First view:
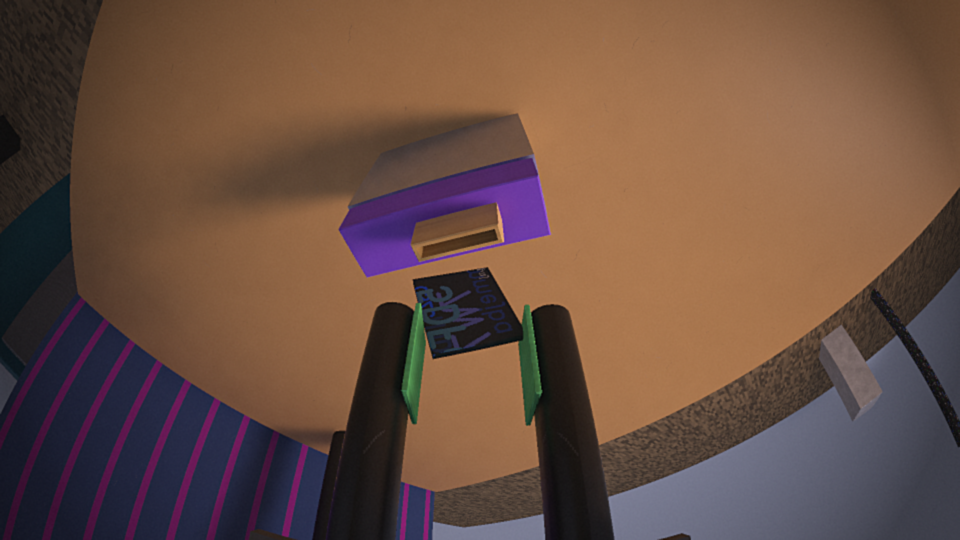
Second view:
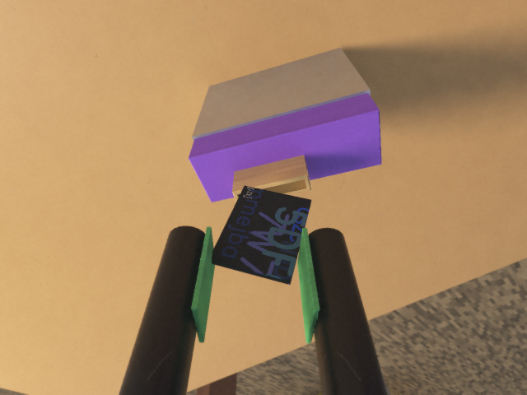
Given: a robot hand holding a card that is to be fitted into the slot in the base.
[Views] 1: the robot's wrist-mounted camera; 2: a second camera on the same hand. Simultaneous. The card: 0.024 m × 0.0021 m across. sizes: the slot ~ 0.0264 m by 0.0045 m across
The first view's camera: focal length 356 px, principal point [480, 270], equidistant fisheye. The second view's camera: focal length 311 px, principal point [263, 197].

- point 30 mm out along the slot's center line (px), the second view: [274, 253]
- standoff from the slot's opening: 8.6 mm
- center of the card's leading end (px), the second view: [277, 194]
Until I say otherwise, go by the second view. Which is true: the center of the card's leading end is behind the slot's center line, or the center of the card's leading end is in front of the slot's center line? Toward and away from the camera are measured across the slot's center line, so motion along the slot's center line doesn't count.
in front
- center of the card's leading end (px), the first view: [450, 275]
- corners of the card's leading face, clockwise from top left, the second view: [244, 185], [311, 199], [311, 203], [244, 189]
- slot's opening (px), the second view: [271, 191]
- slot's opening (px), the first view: [456, 244]
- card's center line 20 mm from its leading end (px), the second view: [260, 238]
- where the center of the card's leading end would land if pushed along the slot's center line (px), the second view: [276, 179]
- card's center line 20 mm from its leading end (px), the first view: [467, 316]
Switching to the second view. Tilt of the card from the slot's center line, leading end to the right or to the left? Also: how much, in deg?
17° right
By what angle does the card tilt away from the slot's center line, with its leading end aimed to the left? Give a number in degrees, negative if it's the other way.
-17
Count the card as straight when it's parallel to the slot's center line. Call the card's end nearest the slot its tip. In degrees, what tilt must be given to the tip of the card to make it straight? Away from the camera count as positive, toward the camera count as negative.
+5°
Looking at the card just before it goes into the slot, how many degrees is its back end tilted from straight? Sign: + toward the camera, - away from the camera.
-5°
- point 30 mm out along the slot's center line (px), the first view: [451, 312]
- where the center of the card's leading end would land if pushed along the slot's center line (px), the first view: [452, 258]
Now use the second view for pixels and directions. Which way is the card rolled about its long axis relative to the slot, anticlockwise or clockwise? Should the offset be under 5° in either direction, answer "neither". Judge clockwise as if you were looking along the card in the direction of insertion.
clockwise
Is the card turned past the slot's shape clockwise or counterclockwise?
clockwise
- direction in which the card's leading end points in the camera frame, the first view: [-0.29, -0.53, 0.79]
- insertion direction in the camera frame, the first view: [0.00, -0.64, 0.77]
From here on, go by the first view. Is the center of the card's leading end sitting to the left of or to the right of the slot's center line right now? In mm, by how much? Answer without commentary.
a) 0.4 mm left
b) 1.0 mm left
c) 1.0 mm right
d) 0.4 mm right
b
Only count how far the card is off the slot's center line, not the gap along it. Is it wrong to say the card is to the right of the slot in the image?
Yes
